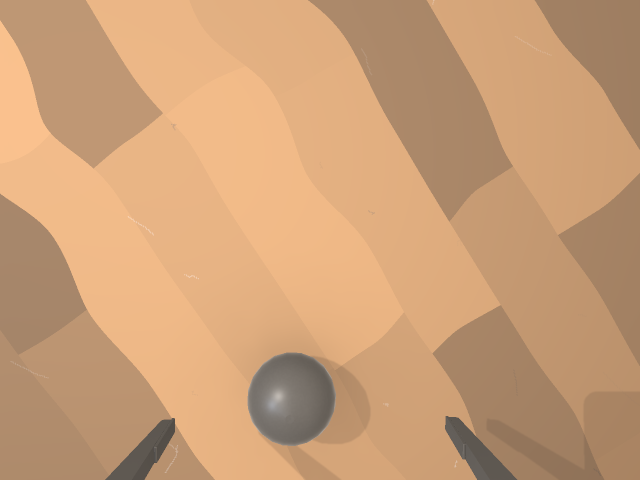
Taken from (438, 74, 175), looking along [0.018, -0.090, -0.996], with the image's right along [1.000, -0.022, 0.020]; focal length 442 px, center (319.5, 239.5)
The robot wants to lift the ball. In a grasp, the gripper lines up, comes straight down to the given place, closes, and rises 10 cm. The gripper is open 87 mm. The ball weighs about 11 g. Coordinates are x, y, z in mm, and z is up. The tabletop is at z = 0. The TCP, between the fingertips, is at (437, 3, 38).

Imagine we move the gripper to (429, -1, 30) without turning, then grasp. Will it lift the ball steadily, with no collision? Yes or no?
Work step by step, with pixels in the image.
Open fingertips: (160, 424) and (416, 421)
Their height above the table: 30 mm
Way in: clear.
The fingers overlap it by 3 mm from their tips.
They meet a corner or a slope.
That's too steep for friction to hold.
Answer: No

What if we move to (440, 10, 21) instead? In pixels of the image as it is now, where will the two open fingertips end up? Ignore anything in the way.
(197, 380) and (439, 378)
